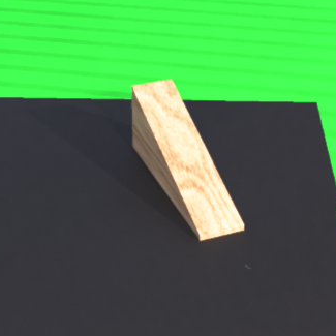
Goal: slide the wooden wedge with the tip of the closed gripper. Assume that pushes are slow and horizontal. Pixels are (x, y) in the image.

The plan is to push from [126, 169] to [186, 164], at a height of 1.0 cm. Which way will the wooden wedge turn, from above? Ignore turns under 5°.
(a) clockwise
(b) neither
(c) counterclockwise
c
